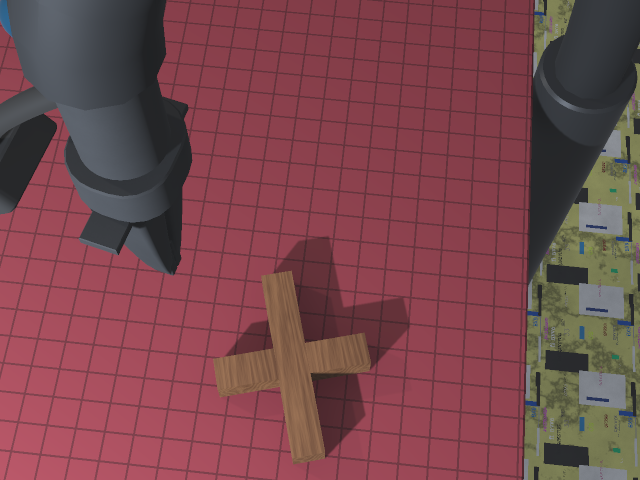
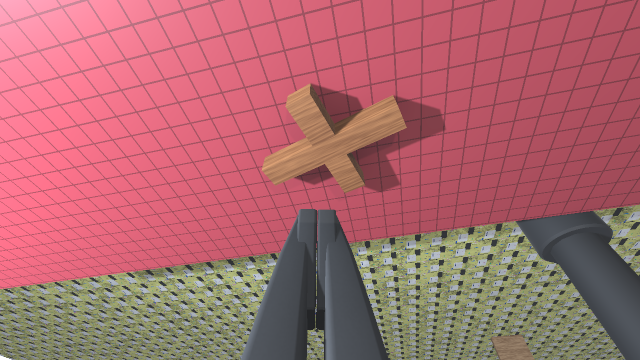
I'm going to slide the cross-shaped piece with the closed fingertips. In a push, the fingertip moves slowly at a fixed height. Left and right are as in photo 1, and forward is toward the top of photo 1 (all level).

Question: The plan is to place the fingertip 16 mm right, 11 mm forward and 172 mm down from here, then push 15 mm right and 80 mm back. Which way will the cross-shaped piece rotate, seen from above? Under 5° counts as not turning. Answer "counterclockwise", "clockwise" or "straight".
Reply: counterclockwise
